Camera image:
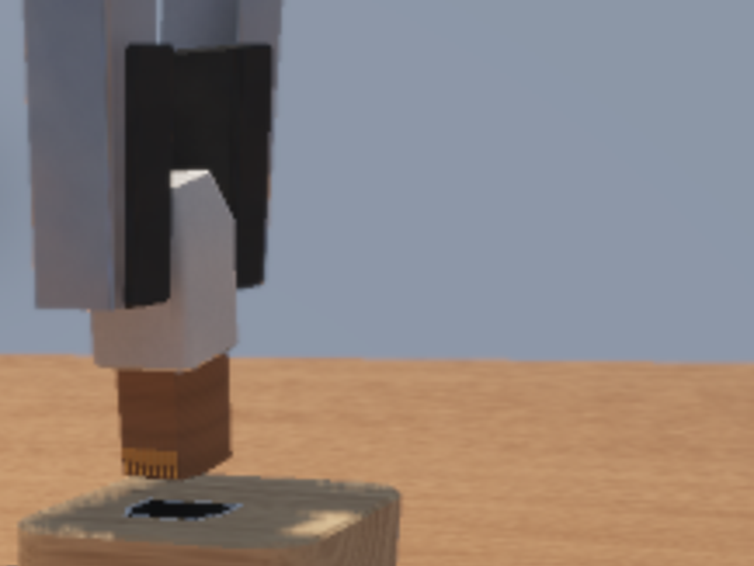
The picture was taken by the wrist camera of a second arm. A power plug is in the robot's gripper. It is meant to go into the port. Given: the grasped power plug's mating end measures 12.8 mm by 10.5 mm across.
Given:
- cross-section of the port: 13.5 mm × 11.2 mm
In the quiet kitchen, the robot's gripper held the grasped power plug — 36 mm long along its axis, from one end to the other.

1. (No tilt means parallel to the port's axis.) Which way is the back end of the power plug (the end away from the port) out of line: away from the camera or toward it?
Toward it
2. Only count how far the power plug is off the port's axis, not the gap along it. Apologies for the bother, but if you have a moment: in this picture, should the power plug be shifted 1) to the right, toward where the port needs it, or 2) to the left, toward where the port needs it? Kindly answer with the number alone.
1
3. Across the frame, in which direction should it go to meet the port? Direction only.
right
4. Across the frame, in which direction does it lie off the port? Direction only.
left
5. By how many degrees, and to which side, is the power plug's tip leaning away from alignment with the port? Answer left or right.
4 degrees, right
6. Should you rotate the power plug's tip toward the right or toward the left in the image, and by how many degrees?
Toward the left, 4°
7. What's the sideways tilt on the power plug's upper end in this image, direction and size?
Left, 4°
